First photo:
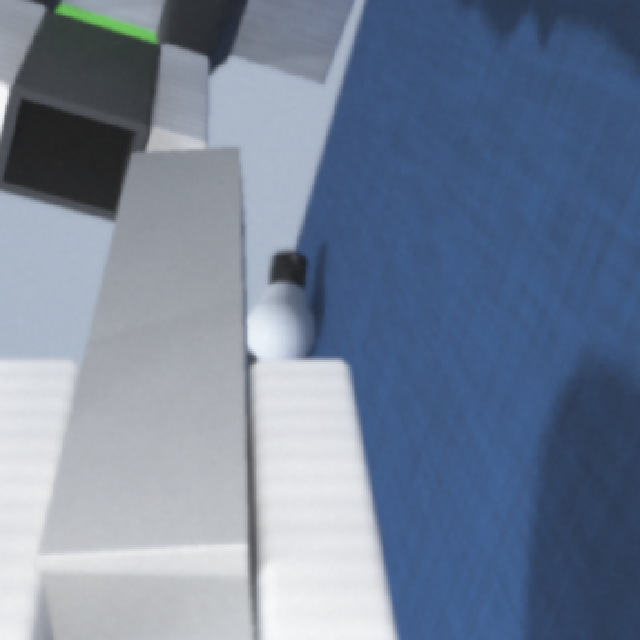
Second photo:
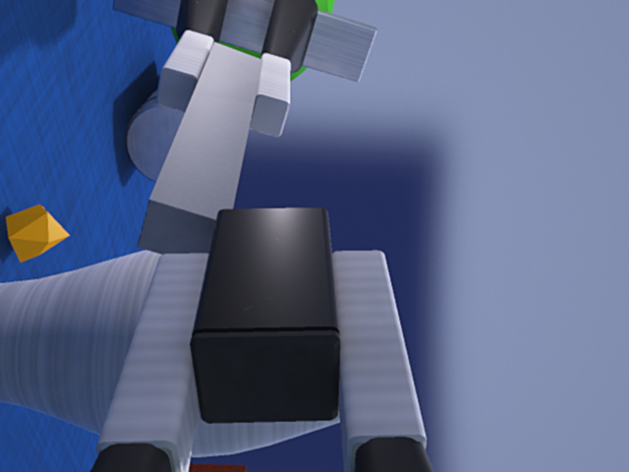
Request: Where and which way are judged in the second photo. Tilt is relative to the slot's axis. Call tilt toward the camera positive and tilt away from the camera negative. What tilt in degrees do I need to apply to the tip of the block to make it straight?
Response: +4°
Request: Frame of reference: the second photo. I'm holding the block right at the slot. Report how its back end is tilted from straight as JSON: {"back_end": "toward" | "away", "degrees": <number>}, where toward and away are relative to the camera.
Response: {"back_end": "toward", "degrees": 4}
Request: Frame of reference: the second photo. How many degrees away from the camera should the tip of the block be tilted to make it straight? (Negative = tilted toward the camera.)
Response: -4°
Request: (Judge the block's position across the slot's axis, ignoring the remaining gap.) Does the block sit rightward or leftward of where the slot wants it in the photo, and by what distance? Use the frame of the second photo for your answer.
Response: Leftward, 16.2 mm
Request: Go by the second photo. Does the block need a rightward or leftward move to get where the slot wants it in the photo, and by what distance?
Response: Rightward, 16.2 mm
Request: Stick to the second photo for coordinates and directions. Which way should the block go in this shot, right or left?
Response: It should go right.
